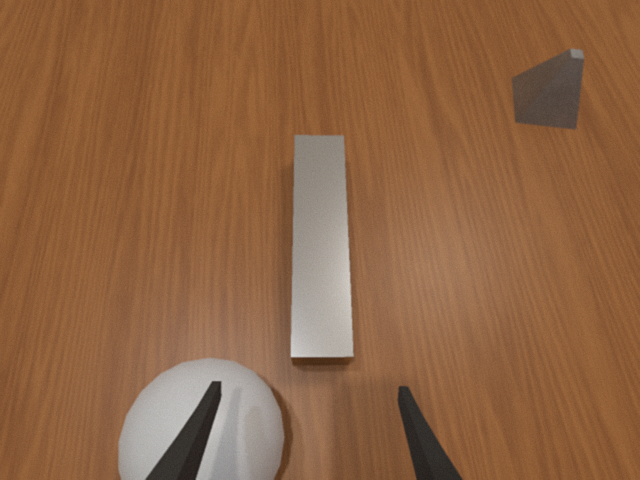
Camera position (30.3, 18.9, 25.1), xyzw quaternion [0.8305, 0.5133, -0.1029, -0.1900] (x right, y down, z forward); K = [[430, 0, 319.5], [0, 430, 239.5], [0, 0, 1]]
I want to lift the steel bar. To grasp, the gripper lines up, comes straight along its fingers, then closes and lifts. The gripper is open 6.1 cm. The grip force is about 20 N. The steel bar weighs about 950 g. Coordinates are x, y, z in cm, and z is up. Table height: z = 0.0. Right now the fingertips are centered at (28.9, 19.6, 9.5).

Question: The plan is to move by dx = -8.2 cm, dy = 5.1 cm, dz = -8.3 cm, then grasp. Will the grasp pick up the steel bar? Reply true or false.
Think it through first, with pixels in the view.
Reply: Open fingertips: (275, 238) and (374, 241)
Their height above the table: 1.1 cm
Way in: clear.
The fingers overlap it by 2.4 cm from their tips.
Width at the pads: 3.2 cm
Once gripped, the pads press on it head-on.
Weight: about 950 g
Center of mass: (320, 242)
The pads can hold that.
Answer: true
